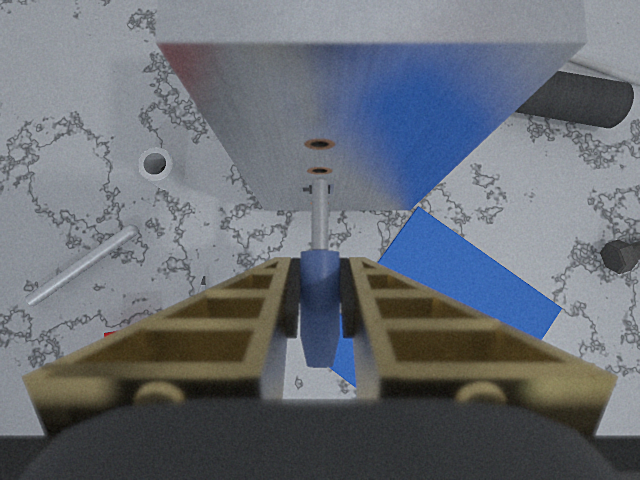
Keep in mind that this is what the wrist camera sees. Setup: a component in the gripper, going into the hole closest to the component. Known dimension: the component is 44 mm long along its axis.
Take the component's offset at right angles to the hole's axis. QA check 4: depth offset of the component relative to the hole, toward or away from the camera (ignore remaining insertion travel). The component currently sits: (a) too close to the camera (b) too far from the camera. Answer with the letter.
b
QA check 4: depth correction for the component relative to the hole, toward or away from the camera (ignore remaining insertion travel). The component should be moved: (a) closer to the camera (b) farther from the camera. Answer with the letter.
a
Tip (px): (319, 179)
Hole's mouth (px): (319, 144)
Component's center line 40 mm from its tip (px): (319, 346)
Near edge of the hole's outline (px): (319, 140)
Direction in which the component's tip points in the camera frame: [0.00, -0.99, 0.13]
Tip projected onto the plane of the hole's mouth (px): (319, 148)
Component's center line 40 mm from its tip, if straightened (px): (319, 346)
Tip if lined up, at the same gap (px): (319, 175)
